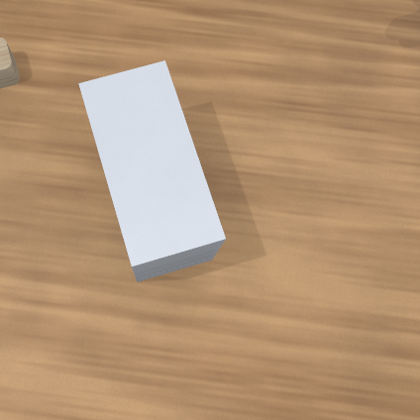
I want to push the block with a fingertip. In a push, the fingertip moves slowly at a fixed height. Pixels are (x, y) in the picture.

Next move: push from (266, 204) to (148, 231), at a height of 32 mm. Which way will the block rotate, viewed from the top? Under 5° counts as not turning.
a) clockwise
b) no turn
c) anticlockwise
a
